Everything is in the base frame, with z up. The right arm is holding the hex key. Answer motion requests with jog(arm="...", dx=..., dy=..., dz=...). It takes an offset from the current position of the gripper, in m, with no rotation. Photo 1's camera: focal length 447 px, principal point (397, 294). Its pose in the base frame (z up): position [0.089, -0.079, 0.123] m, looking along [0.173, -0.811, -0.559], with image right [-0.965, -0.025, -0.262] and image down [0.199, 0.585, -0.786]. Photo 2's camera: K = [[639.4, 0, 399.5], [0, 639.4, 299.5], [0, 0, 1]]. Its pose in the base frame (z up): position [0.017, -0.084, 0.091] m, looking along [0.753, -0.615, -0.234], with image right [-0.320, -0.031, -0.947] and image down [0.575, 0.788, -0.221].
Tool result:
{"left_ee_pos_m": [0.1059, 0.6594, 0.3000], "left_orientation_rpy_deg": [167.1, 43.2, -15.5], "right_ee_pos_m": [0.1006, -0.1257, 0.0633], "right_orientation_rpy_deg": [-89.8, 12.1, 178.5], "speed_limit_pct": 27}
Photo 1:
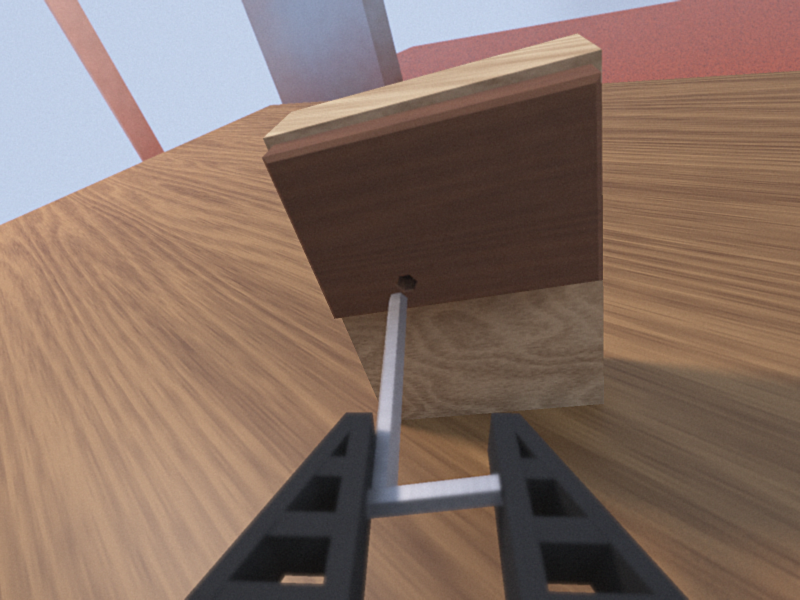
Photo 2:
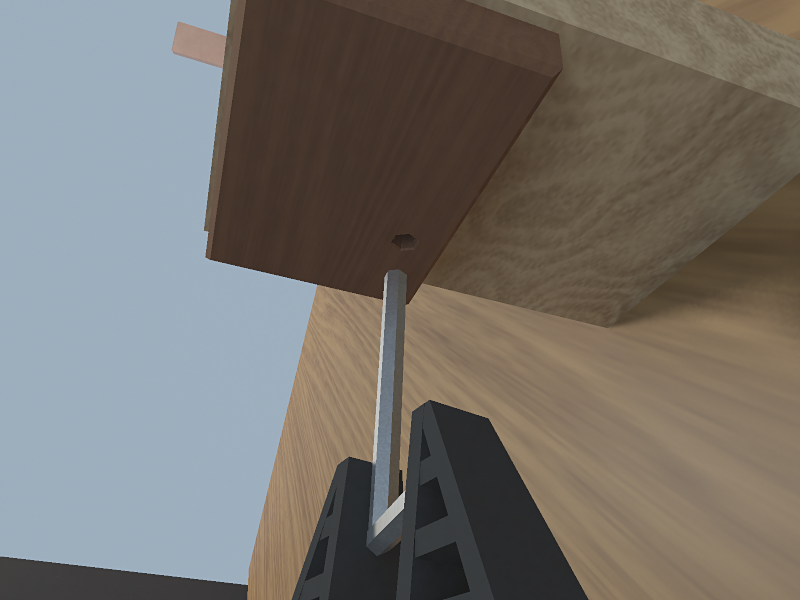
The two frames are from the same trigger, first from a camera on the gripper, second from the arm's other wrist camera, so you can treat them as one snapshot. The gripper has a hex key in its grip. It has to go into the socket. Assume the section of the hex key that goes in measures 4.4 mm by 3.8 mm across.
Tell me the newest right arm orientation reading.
[-89.8, 12.1, 178.5]

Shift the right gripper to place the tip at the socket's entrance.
jog(arm="right", dx=-0.0017, dy=-0.0074, dz=-0.0011)
